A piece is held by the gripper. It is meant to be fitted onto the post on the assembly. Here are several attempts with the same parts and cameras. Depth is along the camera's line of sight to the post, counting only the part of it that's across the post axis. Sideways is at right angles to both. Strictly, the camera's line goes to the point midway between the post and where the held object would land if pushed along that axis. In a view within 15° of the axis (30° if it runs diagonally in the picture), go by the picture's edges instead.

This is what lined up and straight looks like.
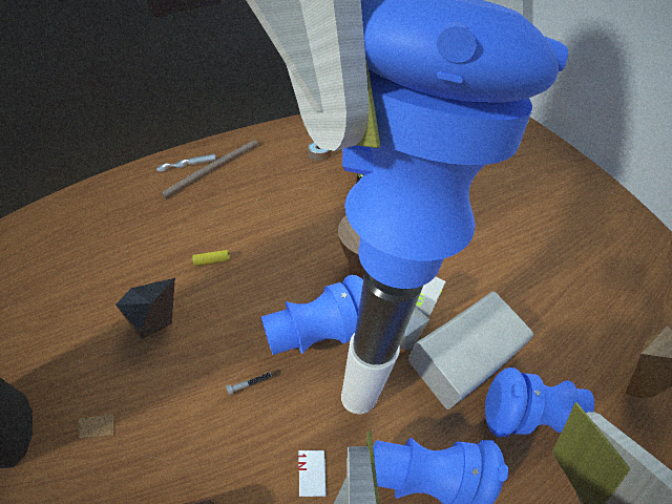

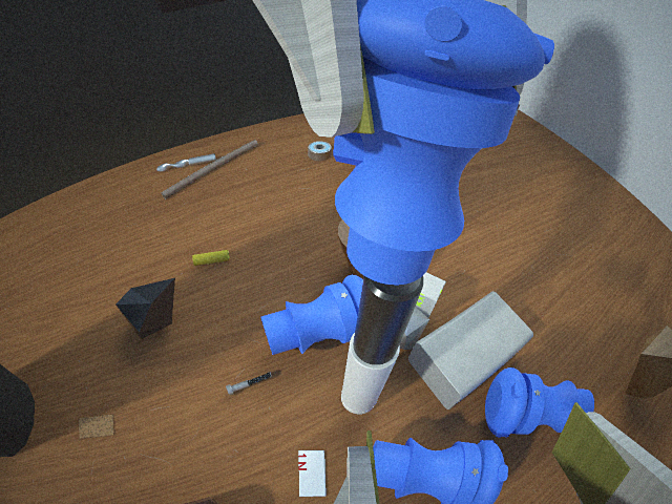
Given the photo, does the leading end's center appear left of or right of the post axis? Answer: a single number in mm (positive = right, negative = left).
-3.9

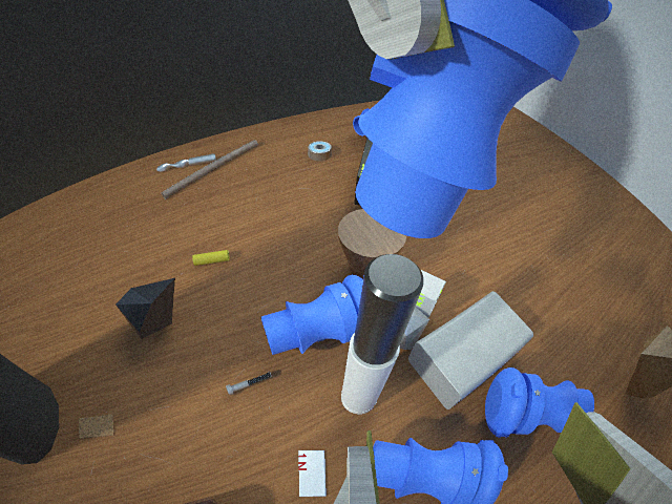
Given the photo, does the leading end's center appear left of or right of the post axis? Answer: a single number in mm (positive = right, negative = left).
-3.0
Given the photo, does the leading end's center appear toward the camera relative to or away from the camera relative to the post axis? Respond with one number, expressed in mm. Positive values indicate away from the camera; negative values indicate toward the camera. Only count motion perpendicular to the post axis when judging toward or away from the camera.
-1.5

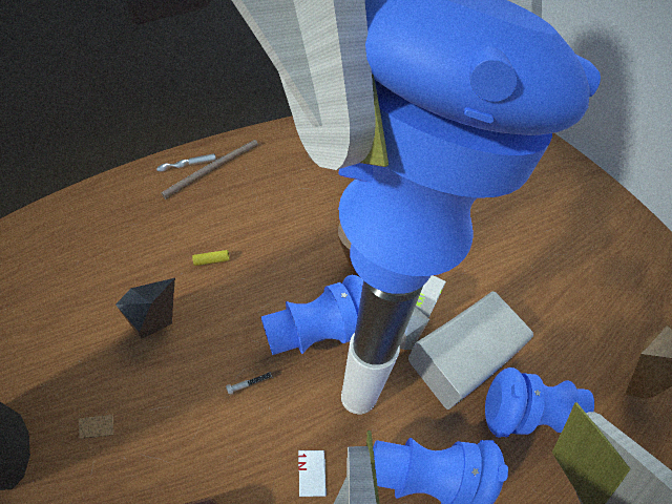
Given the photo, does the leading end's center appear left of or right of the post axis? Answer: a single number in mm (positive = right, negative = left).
-2.3
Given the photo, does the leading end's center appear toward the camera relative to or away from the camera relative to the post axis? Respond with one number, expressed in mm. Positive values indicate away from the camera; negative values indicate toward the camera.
-3.0

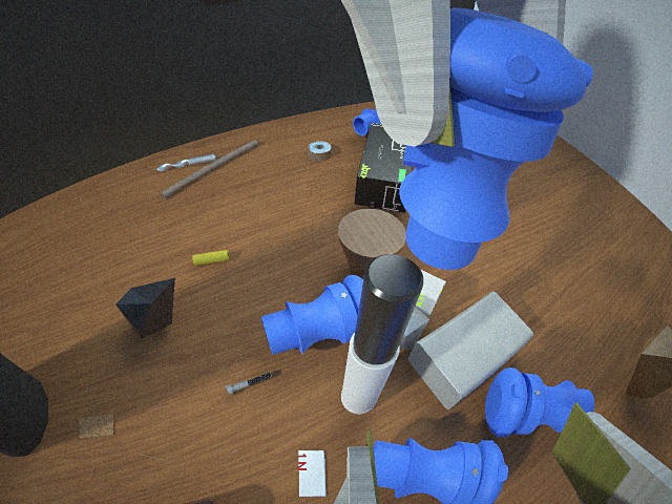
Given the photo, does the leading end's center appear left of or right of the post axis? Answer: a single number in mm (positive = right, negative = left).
12.6
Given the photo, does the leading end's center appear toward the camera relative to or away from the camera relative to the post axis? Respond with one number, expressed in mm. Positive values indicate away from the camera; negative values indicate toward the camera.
17.5
